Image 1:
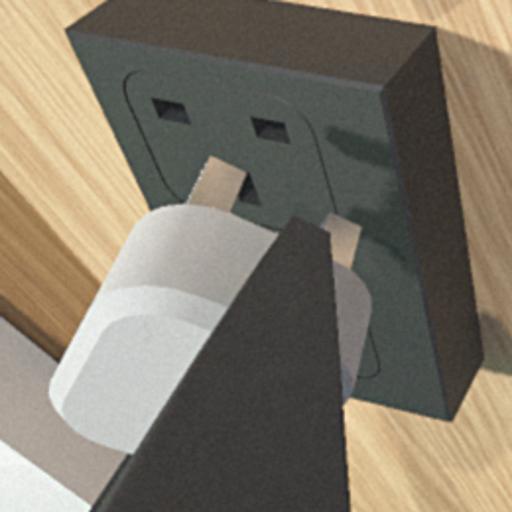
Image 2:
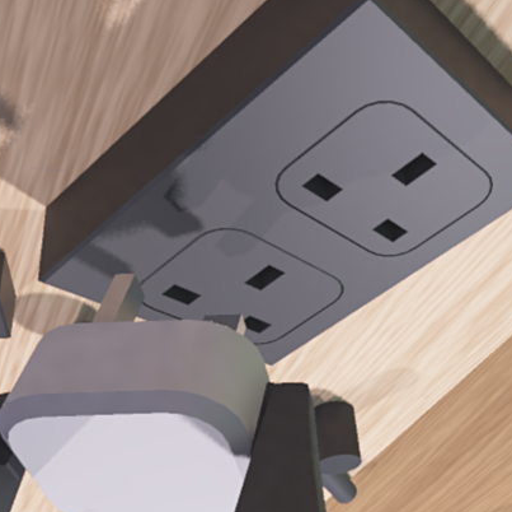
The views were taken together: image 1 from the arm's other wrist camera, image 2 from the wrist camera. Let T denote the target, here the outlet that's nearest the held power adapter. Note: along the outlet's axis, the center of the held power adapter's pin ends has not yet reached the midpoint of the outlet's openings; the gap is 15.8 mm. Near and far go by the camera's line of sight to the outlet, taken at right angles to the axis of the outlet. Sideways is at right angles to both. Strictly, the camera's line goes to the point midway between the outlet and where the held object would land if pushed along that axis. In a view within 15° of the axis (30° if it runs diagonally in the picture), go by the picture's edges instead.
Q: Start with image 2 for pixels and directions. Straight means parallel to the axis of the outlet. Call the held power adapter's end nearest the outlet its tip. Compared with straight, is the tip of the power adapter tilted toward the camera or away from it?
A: The tip is tilted 11° away from the camera.

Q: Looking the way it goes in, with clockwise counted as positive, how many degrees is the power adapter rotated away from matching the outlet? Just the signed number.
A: +37

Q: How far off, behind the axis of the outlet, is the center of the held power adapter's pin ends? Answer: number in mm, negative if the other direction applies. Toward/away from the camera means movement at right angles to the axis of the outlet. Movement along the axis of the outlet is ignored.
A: -11

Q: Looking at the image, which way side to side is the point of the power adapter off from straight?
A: Right

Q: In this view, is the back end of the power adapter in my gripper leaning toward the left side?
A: Yes
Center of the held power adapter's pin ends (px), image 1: (264, 228)
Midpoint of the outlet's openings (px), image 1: (234, 159)
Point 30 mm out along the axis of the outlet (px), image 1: (138, 258)
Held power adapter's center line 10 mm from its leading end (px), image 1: (250, 266)
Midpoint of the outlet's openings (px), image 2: (244, 292)
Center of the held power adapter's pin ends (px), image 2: (191, 320)
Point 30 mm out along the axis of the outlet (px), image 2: (251, 397)
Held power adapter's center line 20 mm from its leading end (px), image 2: (167, 388)
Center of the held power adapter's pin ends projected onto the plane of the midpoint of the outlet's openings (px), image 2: (190, 264)
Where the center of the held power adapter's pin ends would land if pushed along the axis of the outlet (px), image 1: (307, 178)

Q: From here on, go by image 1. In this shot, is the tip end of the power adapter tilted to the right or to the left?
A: It's tilted to the left.

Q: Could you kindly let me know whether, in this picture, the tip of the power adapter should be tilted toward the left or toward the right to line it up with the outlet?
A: The tip should be tilted toward the right.
